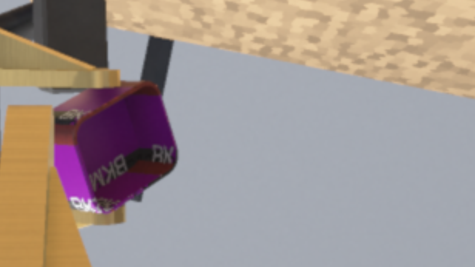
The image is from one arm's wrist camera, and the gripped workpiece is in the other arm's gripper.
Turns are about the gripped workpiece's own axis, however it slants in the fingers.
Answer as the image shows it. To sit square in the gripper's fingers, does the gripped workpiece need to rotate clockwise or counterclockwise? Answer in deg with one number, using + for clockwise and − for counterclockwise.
19.6
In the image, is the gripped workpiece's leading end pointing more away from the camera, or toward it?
toward
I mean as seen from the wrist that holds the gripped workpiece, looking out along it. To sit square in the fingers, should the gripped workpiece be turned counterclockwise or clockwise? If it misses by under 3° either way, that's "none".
counterclockwise
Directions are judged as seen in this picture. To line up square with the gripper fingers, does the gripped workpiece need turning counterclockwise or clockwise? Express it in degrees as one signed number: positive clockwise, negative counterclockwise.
19.6
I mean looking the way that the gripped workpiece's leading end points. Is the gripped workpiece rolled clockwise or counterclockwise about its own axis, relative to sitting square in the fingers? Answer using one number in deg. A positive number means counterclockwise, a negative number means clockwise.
-19.6
